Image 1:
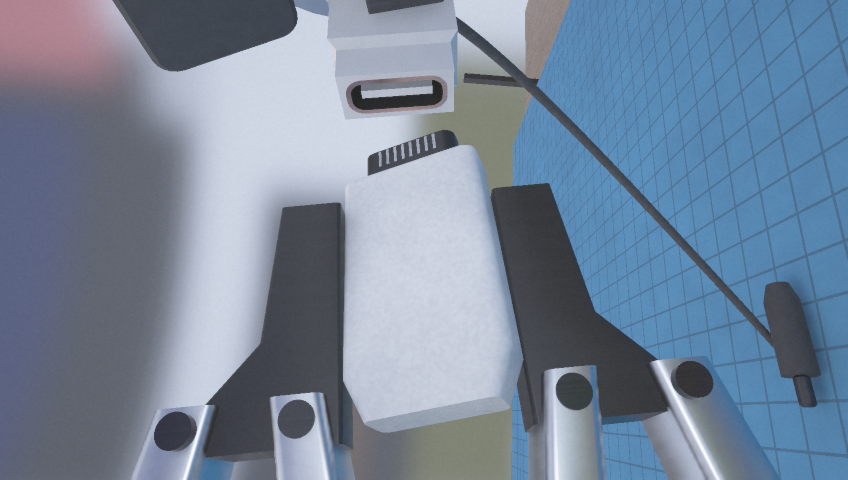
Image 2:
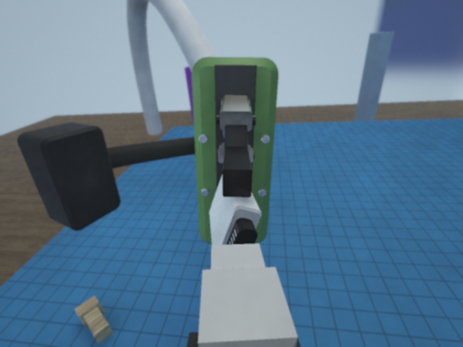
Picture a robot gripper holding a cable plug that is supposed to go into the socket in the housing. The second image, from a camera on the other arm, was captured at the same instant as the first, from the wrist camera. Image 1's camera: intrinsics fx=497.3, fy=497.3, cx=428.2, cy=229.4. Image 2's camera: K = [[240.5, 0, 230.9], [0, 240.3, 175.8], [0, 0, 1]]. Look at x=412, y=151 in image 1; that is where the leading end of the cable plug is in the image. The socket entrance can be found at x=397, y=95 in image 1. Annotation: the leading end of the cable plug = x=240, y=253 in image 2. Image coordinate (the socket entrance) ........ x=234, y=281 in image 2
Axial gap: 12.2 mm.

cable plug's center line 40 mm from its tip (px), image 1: x=432, y=364
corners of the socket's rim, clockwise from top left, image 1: x=348, y=85, x=442, y=78, x=442, y=104, x=354, y=110
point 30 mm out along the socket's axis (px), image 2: x=228, y=215
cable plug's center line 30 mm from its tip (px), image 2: x=228, y=205
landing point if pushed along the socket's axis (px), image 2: x=245, y=287
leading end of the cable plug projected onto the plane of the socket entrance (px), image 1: x=409, y=104
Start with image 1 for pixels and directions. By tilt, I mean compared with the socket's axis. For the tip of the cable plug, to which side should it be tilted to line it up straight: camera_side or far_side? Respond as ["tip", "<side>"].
["tip", "camera_side"]
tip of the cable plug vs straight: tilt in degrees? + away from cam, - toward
+3.5°
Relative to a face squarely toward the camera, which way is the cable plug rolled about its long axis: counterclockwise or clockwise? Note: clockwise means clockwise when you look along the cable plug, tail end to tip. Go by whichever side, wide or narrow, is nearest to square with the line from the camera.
counterclockwise
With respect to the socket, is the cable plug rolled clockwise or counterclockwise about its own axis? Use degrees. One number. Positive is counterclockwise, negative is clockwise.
18.8
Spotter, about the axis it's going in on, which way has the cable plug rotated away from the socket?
Counterclockwise
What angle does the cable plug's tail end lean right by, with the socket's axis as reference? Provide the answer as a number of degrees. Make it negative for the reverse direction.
1.1
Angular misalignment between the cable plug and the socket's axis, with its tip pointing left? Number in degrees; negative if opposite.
1.1
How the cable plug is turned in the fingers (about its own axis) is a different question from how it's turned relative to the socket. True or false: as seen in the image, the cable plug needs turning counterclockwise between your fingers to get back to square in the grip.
False
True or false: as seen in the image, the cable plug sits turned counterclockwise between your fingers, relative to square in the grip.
True
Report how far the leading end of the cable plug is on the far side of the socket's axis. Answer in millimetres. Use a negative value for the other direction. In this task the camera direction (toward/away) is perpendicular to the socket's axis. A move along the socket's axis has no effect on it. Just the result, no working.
2.5
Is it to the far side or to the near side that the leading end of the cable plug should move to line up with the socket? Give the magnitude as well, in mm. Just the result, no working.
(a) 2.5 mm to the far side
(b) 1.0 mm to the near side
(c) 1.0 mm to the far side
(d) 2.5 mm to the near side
d
